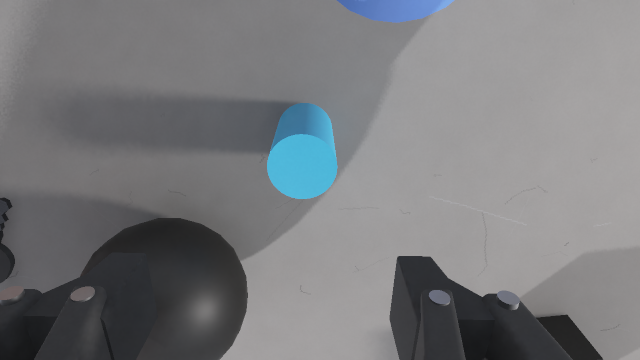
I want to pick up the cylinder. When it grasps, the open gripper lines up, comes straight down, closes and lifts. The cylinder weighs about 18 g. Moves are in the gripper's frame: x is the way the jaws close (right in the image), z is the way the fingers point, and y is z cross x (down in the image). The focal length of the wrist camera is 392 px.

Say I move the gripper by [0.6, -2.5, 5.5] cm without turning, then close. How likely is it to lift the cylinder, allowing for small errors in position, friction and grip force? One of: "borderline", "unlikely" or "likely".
likely
